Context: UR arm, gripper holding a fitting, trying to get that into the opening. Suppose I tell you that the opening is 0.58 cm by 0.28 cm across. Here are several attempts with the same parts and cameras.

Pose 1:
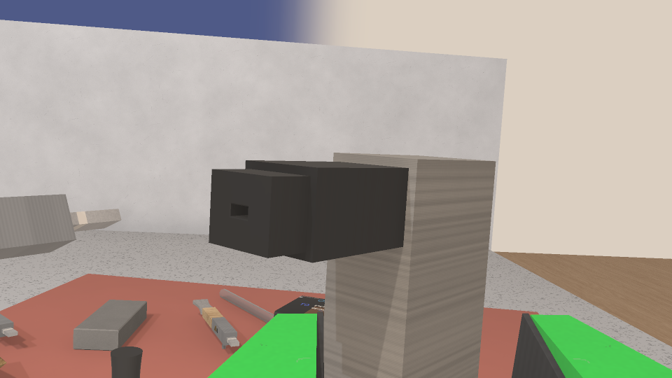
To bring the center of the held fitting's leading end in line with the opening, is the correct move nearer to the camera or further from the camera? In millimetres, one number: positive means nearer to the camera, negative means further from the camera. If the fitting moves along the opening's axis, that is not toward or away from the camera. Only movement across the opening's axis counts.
+1.4
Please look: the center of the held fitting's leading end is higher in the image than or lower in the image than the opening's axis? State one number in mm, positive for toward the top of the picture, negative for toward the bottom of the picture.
+0.3
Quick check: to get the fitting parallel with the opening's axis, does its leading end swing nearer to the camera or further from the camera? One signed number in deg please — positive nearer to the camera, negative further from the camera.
+8
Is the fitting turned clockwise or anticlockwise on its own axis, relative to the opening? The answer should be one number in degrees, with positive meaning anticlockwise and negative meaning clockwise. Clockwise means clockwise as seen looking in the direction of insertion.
+24

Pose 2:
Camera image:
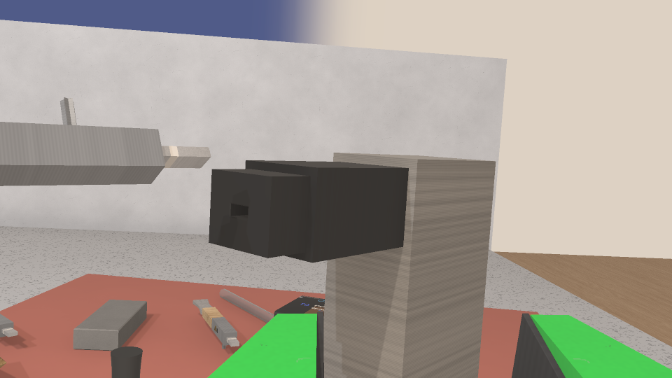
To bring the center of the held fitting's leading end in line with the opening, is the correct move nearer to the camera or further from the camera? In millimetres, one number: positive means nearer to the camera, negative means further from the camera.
-1.2
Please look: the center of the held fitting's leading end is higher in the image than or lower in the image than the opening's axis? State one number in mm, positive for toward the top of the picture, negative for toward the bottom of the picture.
+11.4
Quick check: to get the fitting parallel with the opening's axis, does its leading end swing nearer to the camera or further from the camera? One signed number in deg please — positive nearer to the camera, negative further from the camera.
-11
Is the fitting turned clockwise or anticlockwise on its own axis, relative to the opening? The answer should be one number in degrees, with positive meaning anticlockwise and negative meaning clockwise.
+30

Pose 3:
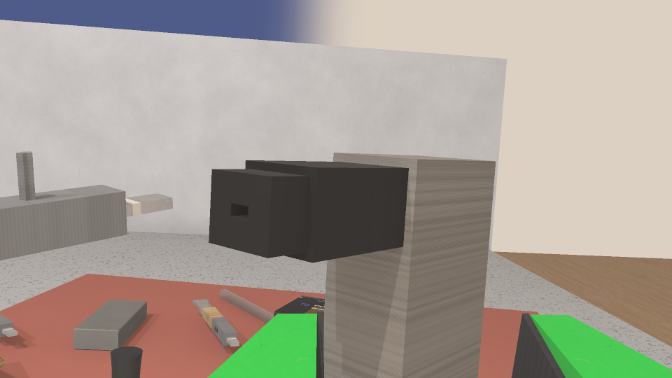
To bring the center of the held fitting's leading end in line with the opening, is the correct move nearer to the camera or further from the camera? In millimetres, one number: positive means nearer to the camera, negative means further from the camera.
-0.9
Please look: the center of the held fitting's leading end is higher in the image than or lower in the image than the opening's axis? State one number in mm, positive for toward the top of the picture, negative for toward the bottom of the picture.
+3.0
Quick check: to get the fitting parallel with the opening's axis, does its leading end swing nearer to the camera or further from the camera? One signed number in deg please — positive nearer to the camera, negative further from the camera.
0
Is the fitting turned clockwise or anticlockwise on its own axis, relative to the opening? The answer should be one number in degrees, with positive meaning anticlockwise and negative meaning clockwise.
-3

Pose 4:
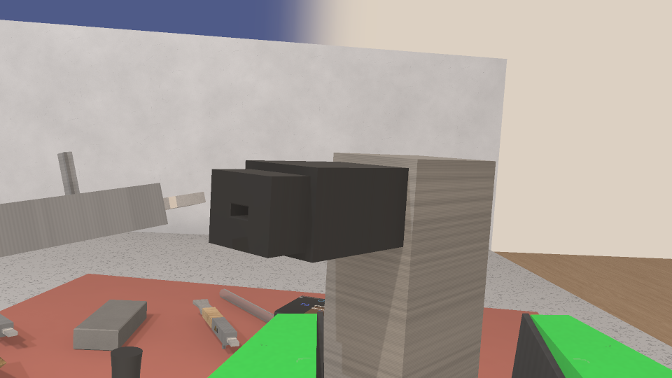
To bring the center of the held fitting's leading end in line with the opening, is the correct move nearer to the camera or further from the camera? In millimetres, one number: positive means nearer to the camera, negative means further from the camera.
-0.4
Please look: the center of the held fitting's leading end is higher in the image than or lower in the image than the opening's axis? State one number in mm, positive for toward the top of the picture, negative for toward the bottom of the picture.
+3.2
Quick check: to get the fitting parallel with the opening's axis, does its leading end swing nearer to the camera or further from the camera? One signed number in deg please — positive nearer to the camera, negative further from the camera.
+1
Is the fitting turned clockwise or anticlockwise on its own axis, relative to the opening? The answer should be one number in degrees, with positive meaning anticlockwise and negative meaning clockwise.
+14

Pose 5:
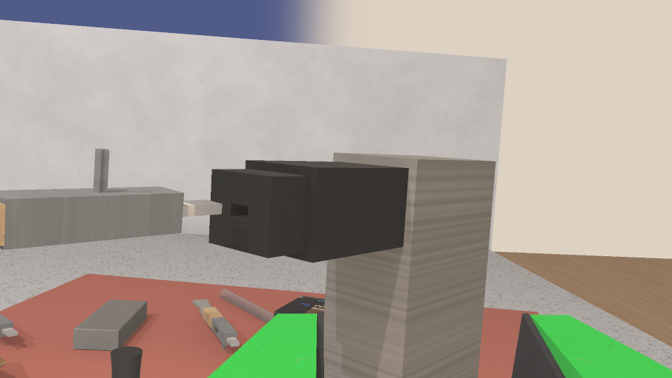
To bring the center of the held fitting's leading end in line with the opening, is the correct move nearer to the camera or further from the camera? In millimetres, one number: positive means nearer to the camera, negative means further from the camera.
-0.3
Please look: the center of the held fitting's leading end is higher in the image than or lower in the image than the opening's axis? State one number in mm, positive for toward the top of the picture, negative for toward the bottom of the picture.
+1.3
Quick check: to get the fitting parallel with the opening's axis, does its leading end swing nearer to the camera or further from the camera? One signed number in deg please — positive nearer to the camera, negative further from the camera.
0
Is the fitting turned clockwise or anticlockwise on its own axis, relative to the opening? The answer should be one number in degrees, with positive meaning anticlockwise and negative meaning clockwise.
-3

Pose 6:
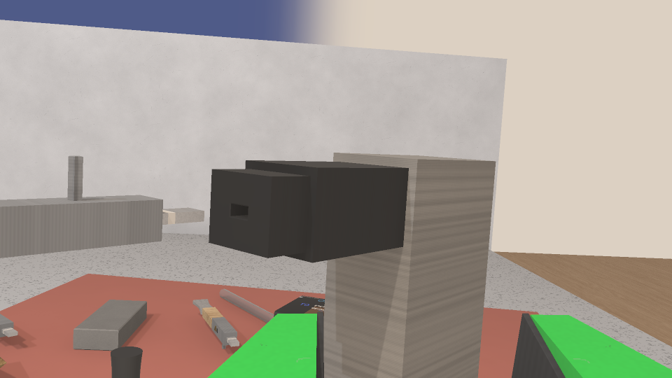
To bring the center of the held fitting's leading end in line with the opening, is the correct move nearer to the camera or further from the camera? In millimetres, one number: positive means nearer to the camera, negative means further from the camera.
0.0
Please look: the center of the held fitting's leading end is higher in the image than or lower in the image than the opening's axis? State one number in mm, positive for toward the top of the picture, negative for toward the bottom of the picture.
0.0
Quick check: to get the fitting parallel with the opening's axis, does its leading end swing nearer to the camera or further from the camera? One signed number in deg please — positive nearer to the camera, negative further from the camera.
0
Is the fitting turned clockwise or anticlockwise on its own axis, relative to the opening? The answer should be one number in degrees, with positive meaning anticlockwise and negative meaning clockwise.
0

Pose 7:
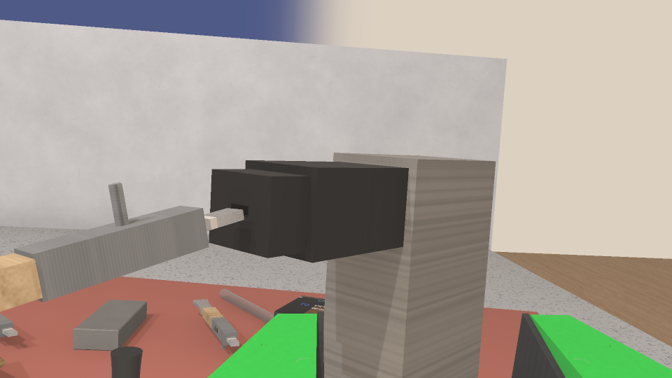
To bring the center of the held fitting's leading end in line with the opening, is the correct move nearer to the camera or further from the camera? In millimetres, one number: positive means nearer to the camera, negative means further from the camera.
-2.7
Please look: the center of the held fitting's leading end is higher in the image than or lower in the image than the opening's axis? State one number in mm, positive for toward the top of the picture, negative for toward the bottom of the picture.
-0.4
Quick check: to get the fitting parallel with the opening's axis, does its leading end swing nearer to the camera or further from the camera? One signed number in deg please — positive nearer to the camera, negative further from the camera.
-3
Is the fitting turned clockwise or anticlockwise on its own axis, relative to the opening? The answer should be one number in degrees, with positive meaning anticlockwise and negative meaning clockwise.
+4

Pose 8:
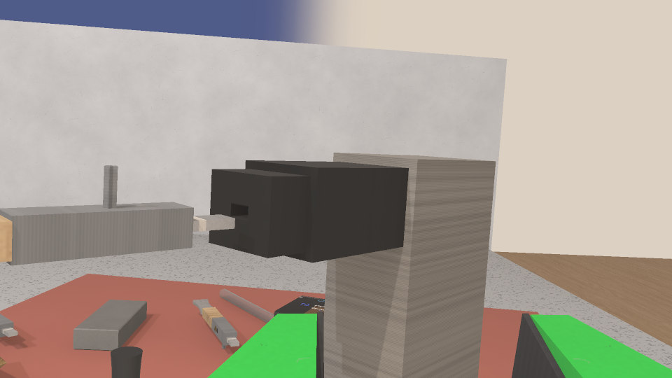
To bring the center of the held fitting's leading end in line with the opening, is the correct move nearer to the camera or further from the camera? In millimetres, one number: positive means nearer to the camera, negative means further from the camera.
-2.2
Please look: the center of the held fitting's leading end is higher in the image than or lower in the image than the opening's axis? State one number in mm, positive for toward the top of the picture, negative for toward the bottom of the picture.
-1.9
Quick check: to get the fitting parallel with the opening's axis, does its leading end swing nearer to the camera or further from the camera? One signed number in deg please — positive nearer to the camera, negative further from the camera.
-5
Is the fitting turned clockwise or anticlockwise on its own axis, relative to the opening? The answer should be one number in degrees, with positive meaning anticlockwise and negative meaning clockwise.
-1
